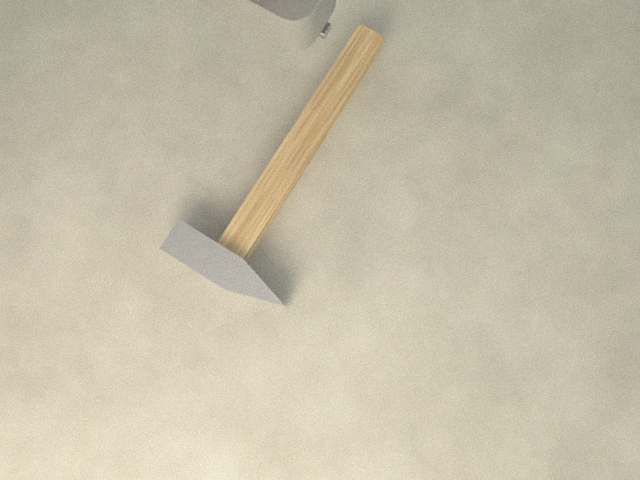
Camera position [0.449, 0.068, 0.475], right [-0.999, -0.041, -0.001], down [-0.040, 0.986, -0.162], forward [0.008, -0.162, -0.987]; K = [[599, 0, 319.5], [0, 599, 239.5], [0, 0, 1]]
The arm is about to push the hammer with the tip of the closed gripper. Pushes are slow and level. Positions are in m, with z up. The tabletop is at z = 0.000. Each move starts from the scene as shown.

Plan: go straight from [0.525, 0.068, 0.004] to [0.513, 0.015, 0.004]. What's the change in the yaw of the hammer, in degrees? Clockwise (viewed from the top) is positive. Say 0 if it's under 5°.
-11

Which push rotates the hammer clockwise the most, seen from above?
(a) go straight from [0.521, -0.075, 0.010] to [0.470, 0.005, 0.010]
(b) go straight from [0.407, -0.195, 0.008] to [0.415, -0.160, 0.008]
(a)
